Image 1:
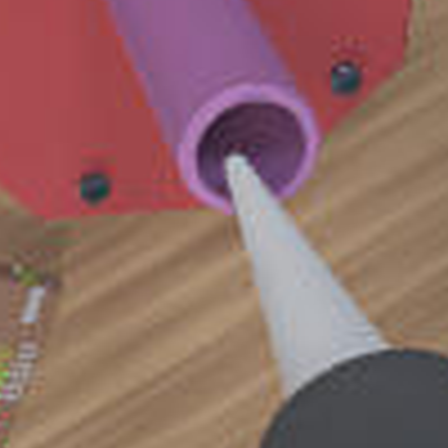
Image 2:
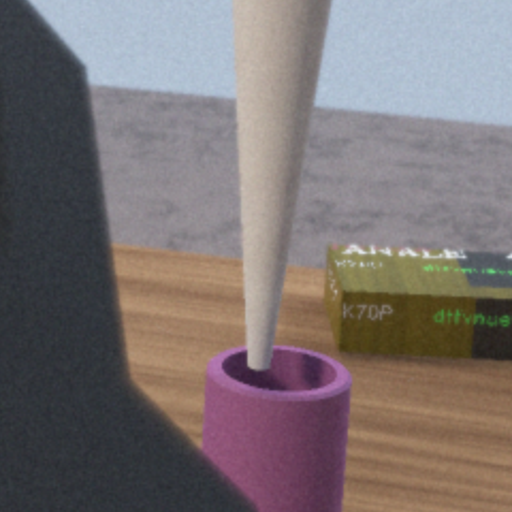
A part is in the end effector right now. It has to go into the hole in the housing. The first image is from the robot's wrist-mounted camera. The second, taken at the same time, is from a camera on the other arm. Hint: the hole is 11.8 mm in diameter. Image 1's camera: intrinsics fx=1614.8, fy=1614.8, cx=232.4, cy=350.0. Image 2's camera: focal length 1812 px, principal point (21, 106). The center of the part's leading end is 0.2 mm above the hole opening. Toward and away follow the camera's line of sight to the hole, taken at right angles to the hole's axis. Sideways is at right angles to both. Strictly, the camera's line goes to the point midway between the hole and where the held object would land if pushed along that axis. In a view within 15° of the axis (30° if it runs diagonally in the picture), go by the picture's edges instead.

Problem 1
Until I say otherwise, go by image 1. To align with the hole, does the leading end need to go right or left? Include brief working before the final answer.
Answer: Leading end at (235, 165), hole at (251, 152)
Gap along the axis ≈ 0.2 mm
Pushed straight in, it lands at (234, 164)
Its miss has a component of 20.3 px left
Scale that way ≈ 9.76 px/mm
Offset = 20.3 / 9.76 = 2.1 mm
Final answer: right
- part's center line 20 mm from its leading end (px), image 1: (285, 267)
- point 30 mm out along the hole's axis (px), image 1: (334, 312)
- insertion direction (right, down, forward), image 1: [-0.23, -0.57, 0.79]
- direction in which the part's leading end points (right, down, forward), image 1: [-0.23, -0.57, 0.79]
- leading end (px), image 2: (258, 366)
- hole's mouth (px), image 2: (279, 369)
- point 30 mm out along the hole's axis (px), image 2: (297, 86)
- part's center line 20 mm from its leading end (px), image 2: (270, 179)
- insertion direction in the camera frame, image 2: [-0.03, 0.97, 0.23]
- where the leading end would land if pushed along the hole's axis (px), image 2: (258, 367)
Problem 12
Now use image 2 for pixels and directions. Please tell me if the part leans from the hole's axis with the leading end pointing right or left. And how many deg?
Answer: 0 degrees
